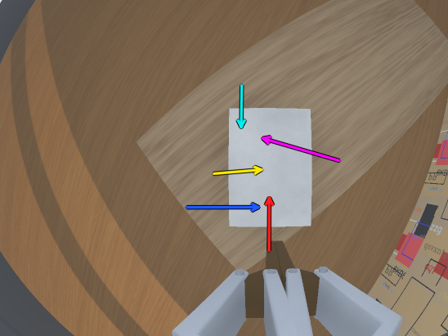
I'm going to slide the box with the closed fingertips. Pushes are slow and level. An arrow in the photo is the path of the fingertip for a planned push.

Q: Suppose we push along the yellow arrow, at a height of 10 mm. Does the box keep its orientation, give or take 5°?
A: Yes
